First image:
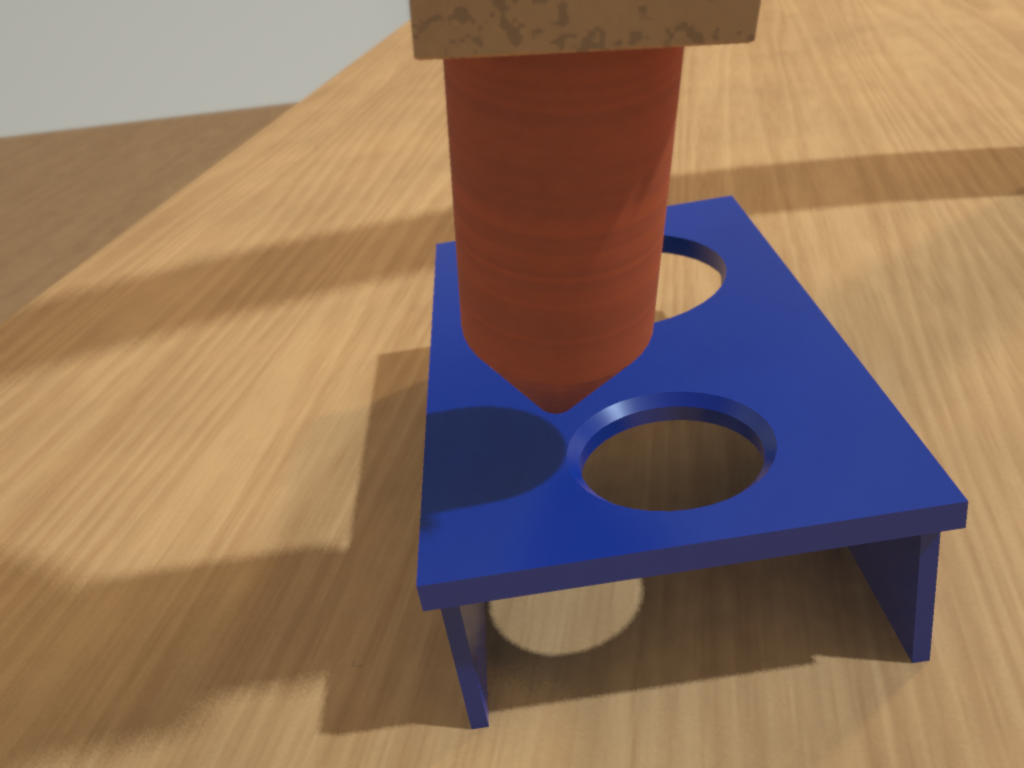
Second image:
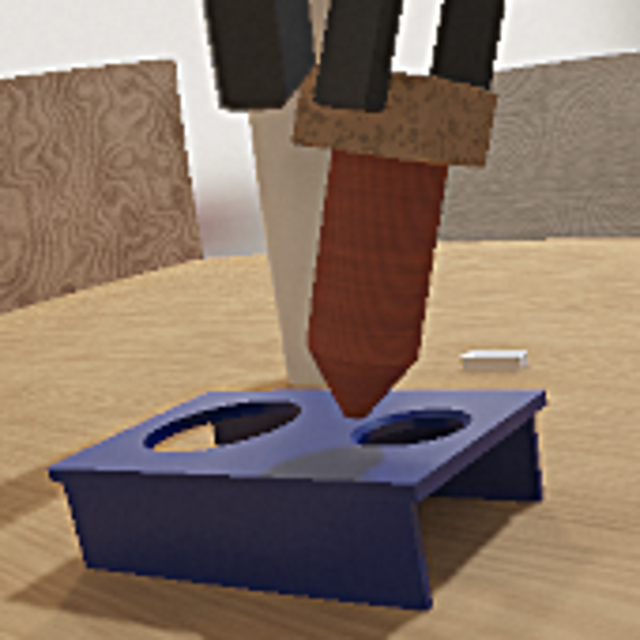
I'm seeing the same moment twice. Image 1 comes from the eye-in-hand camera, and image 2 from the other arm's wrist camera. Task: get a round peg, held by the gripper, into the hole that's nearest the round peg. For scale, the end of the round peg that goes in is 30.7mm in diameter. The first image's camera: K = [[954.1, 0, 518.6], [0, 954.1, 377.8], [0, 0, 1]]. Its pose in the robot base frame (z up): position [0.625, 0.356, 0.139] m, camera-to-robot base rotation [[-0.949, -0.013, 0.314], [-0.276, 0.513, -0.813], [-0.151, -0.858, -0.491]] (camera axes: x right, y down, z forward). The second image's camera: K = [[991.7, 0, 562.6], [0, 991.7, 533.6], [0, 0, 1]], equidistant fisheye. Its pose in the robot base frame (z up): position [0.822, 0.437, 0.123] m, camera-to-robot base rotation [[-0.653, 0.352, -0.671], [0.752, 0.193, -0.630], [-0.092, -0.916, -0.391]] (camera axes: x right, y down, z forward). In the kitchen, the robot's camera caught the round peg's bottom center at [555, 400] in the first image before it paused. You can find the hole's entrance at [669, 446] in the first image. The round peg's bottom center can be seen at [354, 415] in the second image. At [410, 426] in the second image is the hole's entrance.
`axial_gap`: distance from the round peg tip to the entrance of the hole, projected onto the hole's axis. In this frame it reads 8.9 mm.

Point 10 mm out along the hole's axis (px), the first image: [665, 396]
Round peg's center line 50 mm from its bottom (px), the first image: [560, 140]
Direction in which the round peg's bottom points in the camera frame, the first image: [0.01, 0.73, 0.68]
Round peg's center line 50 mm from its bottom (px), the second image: [378, 233]
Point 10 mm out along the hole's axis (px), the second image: [406, 393]
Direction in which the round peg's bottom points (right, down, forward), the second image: [-0.18, 0.91, 0.36]
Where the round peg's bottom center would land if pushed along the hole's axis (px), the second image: [359, 446]
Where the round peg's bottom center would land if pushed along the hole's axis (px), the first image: [562, 443]
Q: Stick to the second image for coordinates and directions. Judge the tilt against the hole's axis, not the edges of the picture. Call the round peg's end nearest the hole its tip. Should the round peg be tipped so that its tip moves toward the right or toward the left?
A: Its tip should move toward the right.
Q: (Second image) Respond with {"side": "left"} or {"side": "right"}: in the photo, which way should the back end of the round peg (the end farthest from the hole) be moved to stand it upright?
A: {"side": "left"}
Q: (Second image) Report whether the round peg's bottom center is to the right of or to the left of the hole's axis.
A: Left
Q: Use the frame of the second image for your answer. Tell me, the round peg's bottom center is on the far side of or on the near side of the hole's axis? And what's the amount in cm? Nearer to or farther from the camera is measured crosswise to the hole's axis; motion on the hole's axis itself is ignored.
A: Near side, 1.16 cm
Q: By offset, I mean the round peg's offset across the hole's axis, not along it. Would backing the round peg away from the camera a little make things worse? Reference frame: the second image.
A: No
